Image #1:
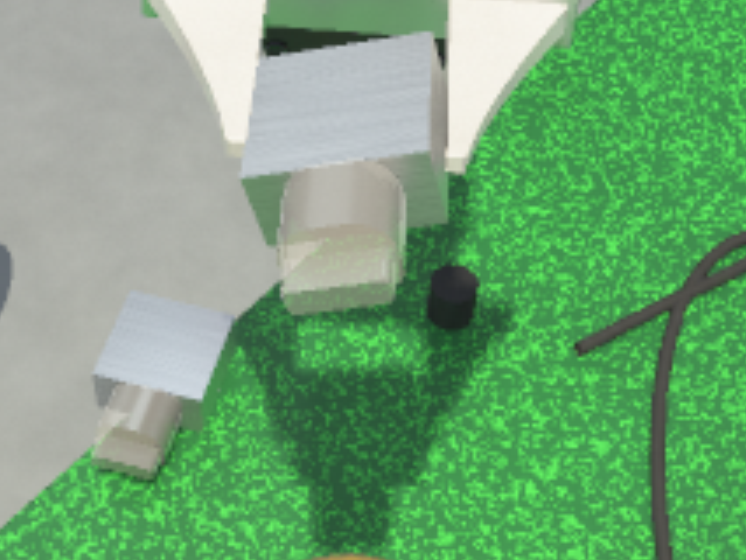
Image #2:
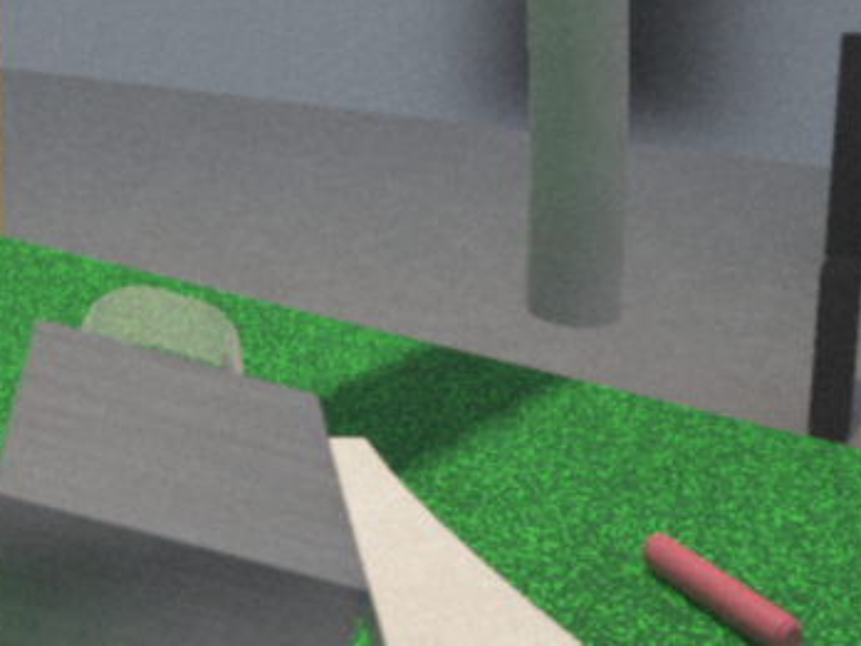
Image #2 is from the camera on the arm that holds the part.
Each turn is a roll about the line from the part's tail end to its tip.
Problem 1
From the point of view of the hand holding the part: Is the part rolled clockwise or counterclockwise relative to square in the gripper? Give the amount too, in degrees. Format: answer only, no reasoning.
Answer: Clockwise, 17 deg

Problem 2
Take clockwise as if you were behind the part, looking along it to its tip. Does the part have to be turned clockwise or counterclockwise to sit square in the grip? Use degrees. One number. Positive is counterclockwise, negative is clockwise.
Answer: 17

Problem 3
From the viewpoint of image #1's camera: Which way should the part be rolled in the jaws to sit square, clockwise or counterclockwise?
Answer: Clockwise

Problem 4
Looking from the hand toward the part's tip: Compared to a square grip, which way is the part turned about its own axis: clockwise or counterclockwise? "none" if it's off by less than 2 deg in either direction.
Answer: Clockwise
